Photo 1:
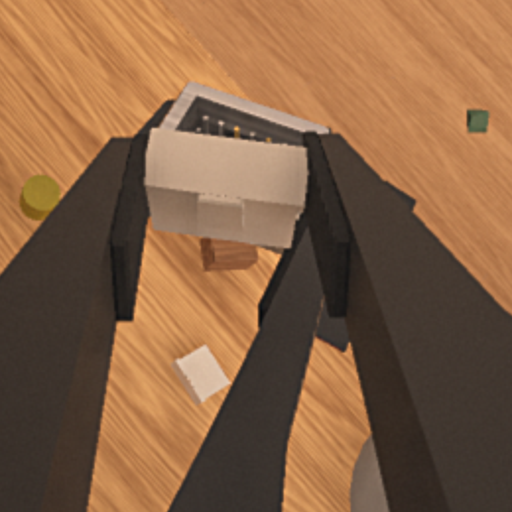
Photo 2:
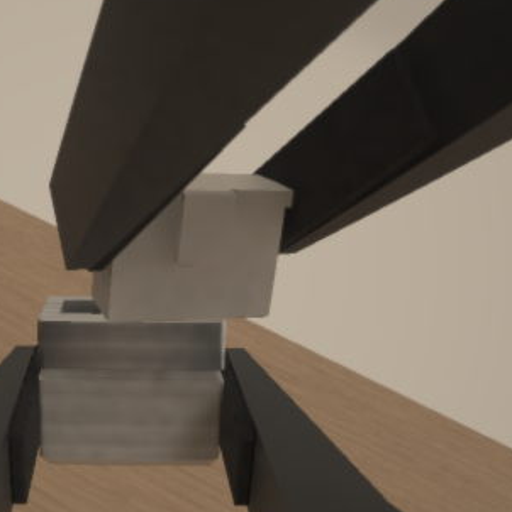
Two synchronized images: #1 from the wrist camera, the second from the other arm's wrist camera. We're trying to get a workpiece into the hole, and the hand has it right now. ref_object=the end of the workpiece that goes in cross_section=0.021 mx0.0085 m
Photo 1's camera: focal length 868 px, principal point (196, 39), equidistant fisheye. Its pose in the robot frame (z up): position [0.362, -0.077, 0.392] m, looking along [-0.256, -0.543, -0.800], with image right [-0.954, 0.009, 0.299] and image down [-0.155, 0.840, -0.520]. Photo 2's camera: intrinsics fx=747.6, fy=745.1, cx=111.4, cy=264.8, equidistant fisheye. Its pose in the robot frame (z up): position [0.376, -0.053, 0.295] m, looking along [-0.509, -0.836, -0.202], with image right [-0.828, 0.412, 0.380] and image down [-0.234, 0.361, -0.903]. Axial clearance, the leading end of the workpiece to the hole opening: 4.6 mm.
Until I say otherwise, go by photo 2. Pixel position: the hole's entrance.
(131, 307)

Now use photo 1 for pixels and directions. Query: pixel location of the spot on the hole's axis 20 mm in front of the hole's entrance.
(243, 52)

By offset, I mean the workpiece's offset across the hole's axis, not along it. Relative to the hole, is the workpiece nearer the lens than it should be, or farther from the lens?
Nearer

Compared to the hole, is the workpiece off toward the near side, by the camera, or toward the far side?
Toward the near side, 20 mm.

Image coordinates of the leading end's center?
(225, 215)

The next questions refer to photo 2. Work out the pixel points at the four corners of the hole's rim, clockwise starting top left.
(63, 299), (198, 301), (204, 315), (59, 313)

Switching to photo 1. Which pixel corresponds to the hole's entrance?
(241, 132)

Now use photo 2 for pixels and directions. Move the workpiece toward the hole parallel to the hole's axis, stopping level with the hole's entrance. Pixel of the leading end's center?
(178, 343)

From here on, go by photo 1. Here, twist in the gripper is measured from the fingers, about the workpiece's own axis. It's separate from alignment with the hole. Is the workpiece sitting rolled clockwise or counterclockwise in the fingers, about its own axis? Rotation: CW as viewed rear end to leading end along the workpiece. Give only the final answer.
Clockwise

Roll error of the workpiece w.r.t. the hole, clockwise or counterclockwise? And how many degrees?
Counterclockwise, 16°

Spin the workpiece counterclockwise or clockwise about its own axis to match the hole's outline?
Clockwise

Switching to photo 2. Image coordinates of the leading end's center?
(179, 308)

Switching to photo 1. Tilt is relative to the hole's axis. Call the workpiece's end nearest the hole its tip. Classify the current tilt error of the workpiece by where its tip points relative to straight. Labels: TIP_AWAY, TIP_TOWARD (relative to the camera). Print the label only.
TIP_AWAY

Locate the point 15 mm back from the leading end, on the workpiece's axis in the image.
(226, 171)

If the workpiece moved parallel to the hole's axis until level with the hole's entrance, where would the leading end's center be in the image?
(225, 230)

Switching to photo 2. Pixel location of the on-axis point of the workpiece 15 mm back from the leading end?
(192, 192)

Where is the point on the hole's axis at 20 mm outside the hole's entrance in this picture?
(133, 176)

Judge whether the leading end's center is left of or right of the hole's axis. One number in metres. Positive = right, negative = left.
0.007

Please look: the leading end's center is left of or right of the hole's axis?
Right

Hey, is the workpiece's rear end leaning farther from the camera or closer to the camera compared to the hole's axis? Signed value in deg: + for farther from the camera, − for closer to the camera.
-8
